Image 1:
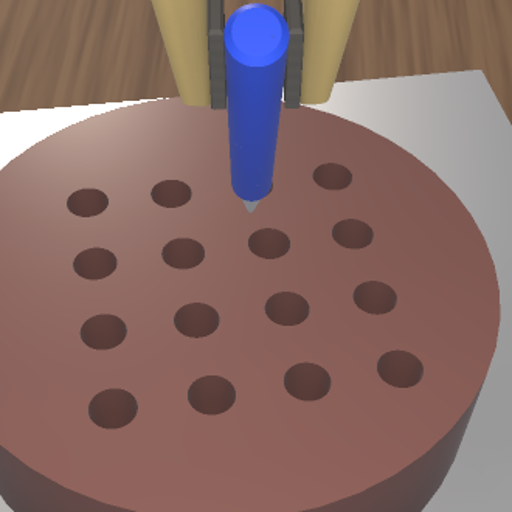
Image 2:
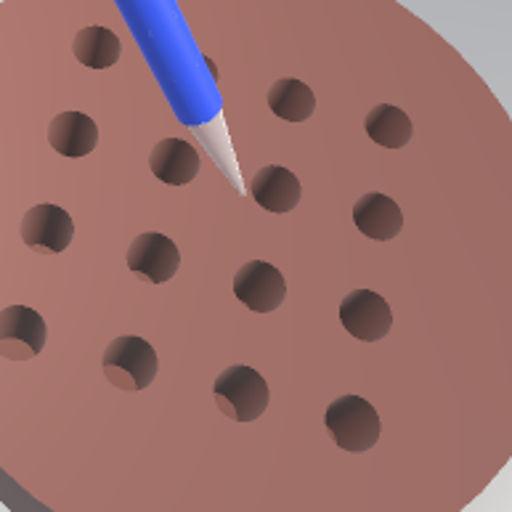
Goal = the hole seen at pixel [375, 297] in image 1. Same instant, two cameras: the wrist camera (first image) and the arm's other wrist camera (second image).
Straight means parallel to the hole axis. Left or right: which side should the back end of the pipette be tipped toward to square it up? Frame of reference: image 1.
Left

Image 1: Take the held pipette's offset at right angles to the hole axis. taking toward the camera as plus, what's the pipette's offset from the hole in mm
-1.3 mm

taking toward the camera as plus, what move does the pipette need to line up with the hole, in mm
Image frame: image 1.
+1.3 mm

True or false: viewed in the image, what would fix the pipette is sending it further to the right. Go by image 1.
True

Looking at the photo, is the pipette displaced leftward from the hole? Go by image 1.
Yes

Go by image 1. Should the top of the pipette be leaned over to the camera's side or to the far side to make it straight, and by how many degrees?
To the far side, 33 degrees.

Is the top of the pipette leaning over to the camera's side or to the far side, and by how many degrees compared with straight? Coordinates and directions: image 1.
To the camera's side, 33 degrees.
